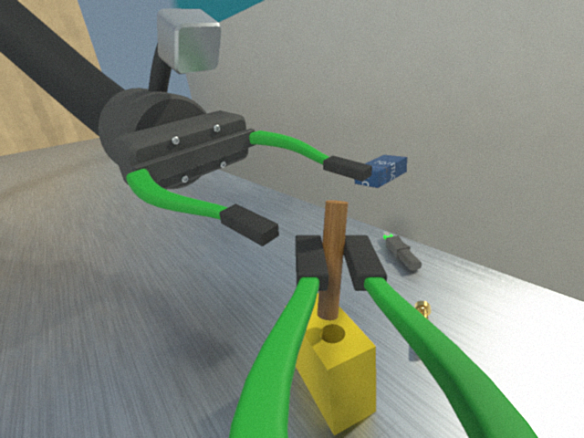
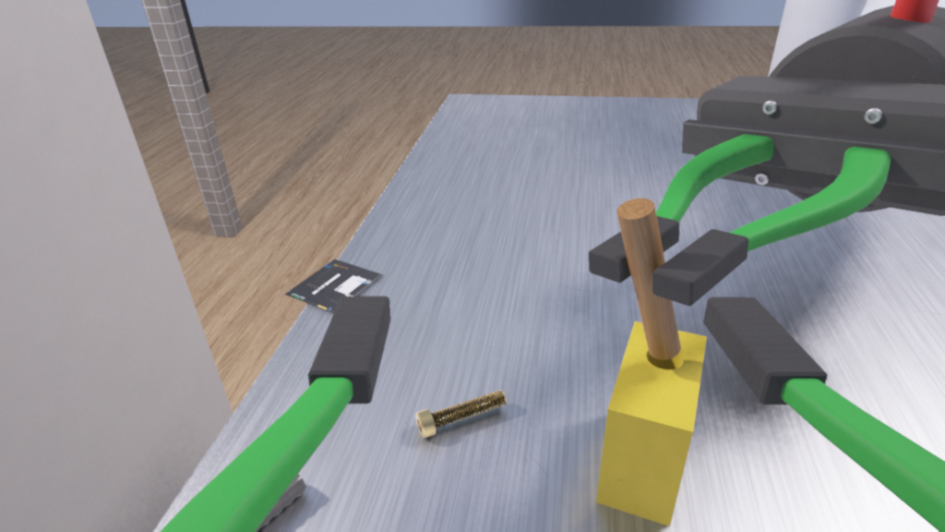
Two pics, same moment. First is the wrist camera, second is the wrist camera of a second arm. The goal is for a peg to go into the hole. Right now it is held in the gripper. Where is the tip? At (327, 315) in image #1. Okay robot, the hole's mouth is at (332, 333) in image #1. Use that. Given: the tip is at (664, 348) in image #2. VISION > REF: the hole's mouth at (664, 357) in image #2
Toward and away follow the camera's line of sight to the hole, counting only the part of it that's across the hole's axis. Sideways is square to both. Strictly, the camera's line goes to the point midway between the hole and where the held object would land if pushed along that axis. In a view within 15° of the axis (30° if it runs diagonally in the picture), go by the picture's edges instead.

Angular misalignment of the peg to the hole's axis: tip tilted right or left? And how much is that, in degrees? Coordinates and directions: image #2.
right, 15 degrees
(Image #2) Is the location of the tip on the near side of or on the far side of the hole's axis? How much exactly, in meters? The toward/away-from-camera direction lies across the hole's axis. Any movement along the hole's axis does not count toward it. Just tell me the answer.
near side, 0.004 m
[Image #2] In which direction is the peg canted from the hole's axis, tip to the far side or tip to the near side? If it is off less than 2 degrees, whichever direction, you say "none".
far side
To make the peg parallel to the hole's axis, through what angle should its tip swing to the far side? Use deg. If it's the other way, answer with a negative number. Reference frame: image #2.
-9
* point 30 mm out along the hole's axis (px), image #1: (327, 275)
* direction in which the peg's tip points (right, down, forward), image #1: [-0.05, 0.98, 0.19]
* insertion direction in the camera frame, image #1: [0.12, 0.90, 0.42]
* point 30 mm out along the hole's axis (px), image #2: (680, 275)
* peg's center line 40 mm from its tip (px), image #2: (641, 238)
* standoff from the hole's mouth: 0.007 m
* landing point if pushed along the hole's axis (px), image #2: (661, 365)
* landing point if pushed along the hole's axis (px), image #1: (328, 327)
